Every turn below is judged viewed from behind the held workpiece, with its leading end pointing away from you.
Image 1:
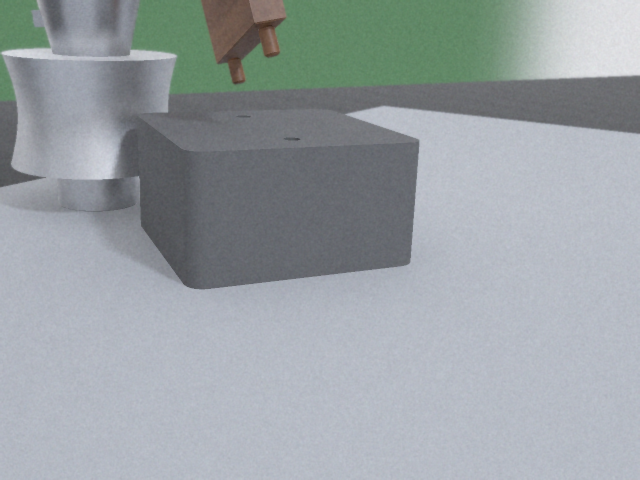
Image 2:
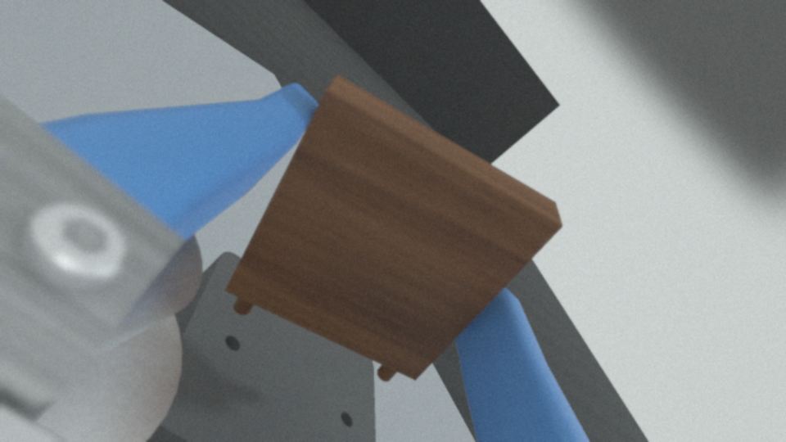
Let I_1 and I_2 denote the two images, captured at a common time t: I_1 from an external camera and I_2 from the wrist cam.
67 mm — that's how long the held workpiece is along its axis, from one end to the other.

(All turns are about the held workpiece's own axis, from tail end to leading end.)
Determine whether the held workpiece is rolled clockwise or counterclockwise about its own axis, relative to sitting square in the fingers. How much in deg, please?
2° counterclockwise
